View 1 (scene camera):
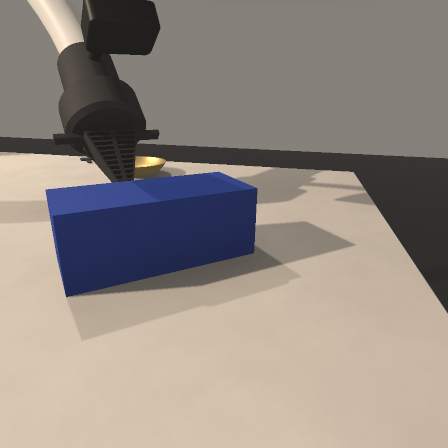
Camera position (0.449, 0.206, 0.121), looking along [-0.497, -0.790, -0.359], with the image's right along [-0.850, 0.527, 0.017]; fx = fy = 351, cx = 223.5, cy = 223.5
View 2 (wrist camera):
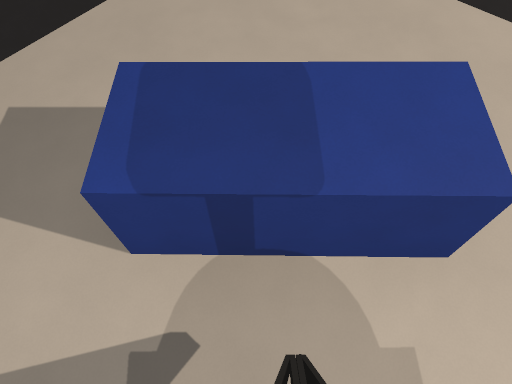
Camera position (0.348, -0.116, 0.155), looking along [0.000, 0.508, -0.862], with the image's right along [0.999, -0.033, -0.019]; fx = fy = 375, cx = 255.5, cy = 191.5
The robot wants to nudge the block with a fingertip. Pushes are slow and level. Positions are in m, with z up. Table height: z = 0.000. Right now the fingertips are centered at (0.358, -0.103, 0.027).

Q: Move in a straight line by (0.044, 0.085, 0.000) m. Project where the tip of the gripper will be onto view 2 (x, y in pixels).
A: (381, 141)

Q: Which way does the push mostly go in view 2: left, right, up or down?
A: up

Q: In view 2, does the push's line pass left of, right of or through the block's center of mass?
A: Right of it

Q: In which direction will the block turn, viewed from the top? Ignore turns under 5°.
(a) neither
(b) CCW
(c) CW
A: b

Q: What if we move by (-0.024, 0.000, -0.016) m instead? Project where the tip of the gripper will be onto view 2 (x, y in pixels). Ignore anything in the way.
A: (223, 369)

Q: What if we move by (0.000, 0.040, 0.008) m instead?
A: (287, 234)

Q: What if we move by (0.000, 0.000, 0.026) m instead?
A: (302, 348)

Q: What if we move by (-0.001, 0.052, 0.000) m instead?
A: (282, 212)
